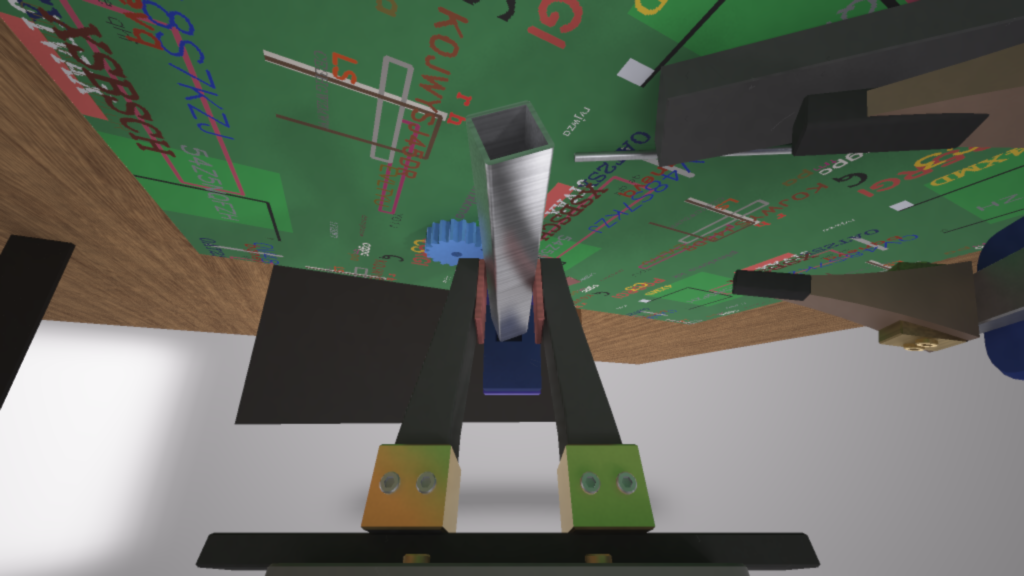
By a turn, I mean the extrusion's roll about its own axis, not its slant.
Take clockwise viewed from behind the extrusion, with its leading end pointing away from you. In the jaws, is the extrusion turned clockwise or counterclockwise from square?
counterclockwise
